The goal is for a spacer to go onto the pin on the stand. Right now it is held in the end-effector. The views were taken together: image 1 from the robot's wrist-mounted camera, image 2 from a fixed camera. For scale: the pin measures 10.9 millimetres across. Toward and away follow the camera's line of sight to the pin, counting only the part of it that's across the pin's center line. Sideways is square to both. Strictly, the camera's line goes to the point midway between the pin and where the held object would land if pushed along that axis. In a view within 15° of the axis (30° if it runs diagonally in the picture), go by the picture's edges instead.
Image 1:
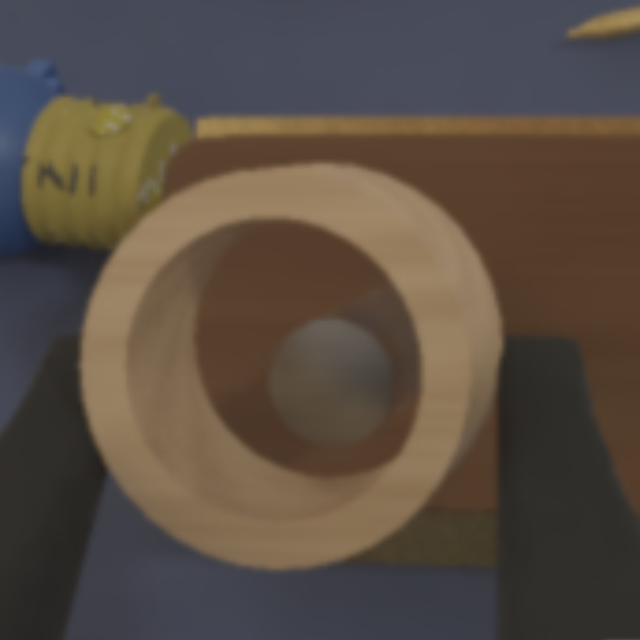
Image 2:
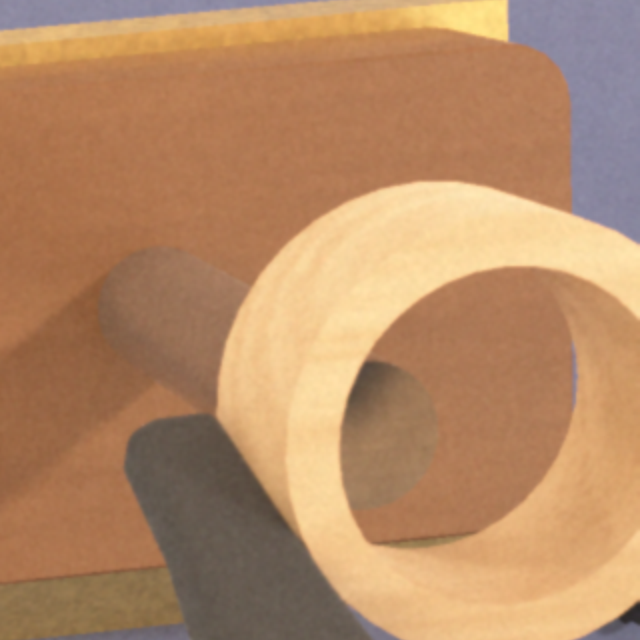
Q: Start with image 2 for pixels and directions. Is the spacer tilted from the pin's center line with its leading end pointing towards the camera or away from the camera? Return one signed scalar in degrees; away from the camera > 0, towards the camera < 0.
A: 0
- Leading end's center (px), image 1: (325, 342)
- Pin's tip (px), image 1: (331, 382)
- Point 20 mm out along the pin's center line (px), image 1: (271, 422)
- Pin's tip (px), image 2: (364, 436)
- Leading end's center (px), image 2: (421, 392)
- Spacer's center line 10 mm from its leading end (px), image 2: (471, 418)
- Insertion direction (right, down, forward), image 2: [-0.11, -0.26, 0.96]
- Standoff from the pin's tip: 0.008 m
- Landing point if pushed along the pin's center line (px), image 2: (383, 370)
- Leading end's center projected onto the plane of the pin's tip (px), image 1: (347, 329)
